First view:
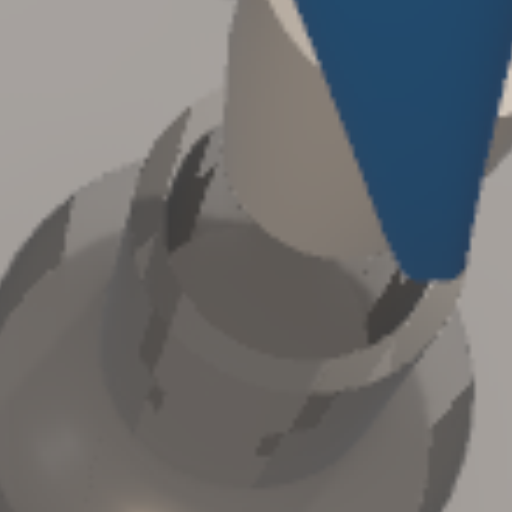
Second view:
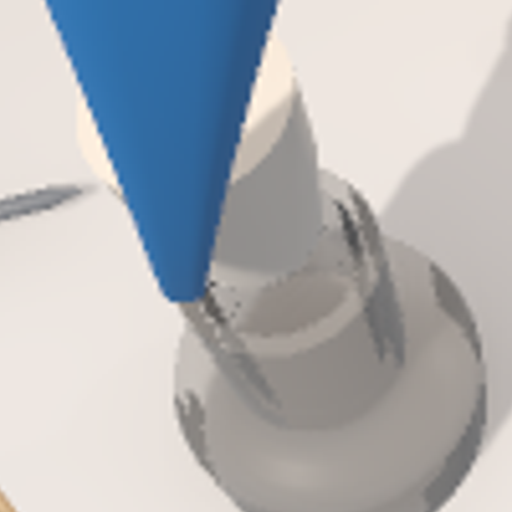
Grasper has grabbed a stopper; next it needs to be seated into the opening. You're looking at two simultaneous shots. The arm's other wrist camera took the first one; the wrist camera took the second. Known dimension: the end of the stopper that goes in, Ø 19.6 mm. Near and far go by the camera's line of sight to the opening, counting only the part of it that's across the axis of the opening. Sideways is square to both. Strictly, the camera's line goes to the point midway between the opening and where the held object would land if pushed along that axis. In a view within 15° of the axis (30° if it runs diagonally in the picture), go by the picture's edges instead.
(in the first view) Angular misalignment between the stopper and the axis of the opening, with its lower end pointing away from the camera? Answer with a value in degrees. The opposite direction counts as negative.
-3
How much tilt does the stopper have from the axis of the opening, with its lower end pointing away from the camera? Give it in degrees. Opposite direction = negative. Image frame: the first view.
-3
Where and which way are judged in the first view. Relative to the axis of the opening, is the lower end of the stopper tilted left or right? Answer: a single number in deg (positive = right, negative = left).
-1
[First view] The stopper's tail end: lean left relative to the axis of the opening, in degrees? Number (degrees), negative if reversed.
-1
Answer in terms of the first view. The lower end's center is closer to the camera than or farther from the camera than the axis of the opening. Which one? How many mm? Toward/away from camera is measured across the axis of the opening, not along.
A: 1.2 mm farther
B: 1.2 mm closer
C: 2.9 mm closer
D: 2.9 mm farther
A
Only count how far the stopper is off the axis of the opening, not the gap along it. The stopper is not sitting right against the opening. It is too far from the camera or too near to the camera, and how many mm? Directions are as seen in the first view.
Too far from the camera, by 1.2 mm.
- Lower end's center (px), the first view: (335, 153)
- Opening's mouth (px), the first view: (303, 227)
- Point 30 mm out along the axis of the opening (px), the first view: (390, 45)
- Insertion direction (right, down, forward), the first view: [-0.25, 0.45, 0.86]
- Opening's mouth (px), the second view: (274, 256)
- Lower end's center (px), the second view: (252, 221)
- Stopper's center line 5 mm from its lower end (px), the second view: (240, 201)
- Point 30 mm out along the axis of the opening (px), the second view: (212, 118)
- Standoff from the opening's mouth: 11.1 mm
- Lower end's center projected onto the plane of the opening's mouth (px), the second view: (272, 265)
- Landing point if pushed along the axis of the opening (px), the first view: (307, 212)
